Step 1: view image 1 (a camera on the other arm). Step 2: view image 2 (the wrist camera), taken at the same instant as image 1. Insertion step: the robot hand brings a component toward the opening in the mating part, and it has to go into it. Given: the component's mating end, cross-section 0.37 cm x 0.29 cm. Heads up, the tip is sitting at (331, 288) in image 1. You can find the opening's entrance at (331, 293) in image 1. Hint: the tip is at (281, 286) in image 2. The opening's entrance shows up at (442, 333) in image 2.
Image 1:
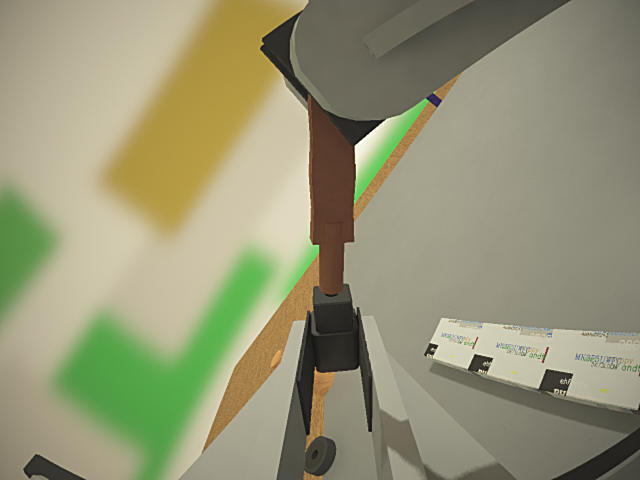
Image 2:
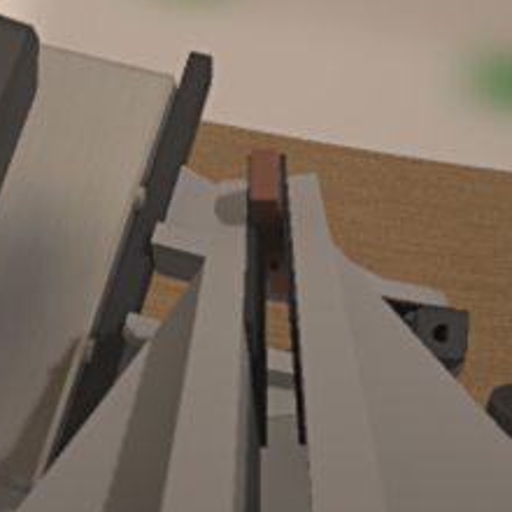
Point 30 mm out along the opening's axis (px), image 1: (322, 183)
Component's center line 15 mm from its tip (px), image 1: (331, 192)
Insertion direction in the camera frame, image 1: [0.09, 0.93, 0.35]
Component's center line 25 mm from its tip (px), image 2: (274, 245)
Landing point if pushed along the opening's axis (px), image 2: (282, 314)
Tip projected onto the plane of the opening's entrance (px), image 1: (338, 374)
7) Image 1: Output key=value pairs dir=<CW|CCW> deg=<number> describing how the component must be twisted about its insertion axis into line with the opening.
dir=CW deg=9.3
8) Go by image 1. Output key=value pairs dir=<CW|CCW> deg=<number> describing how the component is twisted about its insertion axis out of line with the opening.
dir=CCW deg=9.3
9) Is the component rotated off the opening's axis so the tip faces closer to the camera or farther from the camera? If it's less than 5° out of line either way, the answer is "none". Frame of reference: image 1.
none
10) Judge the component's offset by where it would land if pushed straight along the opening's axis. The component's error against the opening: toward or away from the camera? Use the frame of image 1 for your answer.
Toward
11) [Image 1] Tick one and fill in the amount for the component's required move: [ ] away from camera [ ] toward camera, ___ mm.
Away from camera, 30.7 mm
